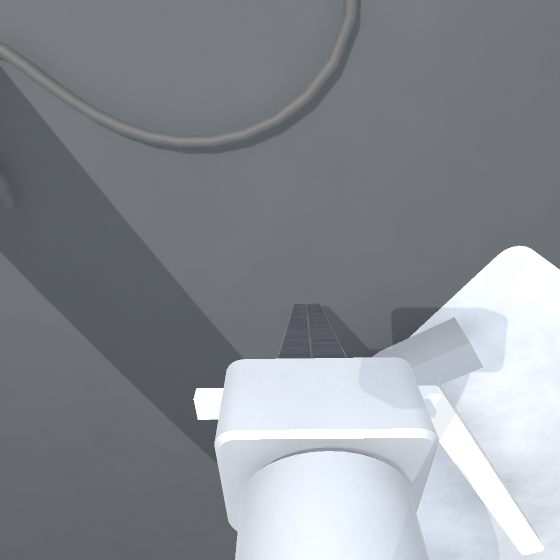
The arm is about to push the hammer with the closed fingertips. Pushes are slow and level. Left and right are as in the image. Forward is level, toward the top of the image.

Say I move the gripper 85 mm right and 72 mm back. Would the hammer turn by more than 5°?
No.

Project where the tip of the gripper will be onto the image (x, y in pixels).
(445, 405)

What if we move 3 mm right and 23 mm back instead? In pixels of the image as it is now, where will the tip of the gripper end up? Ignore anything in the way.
(311, 342)

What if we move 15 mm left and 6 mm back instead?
(276, 317)
